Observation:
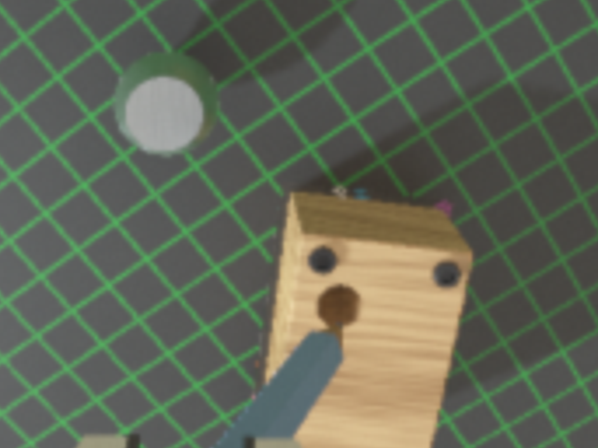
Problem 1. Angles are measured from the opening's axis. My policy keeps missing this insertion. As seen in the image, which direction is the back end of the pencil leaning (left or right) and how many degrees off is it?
Left, 17 degrees

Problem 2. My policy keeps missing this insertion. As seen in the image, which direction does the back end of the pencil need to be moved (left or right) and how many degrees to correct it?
Right, 17 degrees

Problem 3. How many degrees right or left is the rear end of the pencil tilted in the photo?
17° left.

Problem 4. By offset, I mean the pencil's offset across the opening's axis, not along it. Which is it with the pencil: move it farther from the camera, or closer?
Move it farther from the camera, 3.1 mm.

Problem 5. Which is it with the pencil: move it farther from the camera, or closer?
Move it farther from the camera, 3.1 mm.

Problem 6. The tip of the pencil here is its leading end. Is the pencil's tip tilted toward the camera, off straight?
No.

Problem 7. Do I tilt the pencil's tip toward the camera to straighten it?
Yes.

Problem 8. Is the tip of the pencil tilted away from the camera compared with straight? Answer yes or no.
yes
